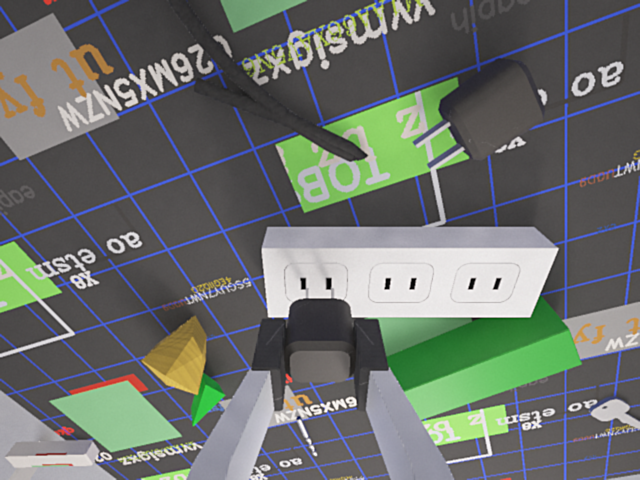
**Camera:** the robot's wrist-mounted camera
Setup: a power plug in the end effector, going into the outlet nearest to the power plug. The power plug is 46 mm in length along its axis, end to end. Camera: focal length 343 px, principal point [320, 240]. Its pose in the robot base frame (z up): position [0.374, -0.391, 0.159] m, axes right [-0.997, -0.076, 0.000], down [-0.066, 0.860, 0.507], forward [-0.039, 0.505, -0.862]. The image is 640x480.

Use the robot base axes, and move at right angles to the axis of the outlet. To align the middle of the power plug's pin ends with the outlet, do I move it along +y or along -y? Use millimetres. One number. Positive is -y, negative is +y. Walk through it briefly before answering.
Move right ≈ -2.0 mm, along [-1.00, -0.07, 0.00]
Move farther from the camera ≈ -4.4 mm, along [-0.07, 1.00, 0.00]
y: -2.0 × -0.07 + -4.4 × 1.0 = -4.3 mm
=> 4.3
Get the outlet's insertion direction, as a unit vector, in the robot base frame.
[0.00, 0.00, -1.00]
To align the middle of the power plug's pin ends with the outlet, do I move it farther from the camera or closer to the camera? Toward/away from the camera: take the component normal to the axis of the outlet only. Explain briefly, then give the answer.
Leading end at [319, 292], outlet at [316, 283]
Gap along the axis ≈ 1.3 mm
Pushed straight in, it lands at [319, 290]
Its miss has a component of 6.9 px farther from the camera
Scale that way ≈ 1.56 px/mm
Offset = 6.9 / 1.56 = 4.4 mm
=> closer
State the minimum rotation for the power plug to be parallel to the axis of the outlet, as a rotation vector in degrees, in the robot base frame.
[0, 0, 0]
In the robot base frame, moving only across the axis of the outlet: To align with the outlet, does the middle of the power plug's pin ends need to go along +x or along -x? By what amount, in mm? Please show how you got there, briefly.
Move right ≈ -2.0 mm, along [-1.00, -0.07, 0.00]
Move farther from the camera ≈ -4.4 mm, along [-0.07, 1.00, 0.00]
x: -2.0 × -1.0 + -4.4 × -0.07 = 2.3 mm
=> +x, 2.3 mm
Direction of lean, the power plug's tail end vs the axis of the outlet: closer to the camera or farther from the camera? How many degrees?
0°
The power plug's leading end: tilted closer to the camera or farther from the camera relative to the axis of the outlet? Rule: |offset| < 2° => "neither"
neither
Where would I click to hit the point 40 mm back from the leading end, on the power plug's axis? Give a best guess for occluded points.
[319, 355]
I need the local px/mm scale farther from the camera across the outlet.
1.6
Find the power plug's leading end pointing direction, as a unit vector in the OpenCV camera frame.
[0.00, -0.51, 0.86]
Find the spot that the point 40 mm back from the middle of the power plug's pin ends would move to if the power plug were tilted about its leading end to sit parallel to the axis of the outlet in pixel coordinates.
[319, 355]
